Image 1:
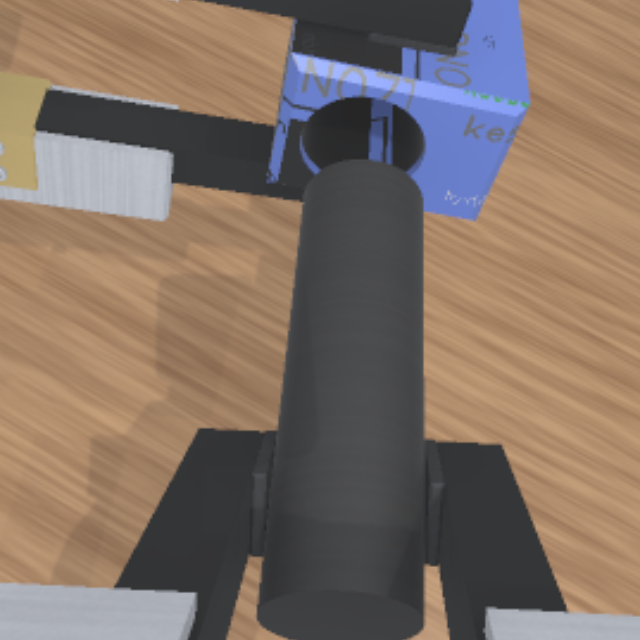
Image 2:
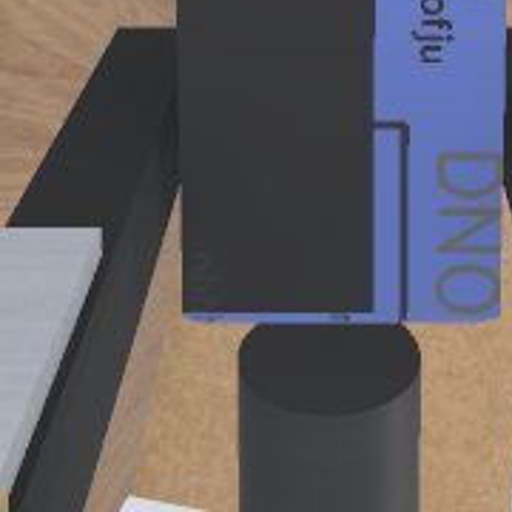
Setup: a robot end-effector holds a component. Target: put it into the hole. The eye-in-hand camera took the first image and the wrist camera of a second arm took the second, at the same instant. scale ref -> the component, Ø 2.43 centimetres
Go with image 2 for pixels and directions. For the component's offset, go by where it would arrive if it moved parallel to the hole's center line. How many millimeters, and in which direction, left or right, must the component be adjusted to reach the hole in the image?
1.3 mm, right
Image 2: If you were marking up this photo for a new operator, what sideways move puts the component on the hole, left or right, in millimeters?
Right, 1.3 mm
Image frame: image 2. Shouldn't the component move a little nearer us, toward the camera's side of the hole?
Yes
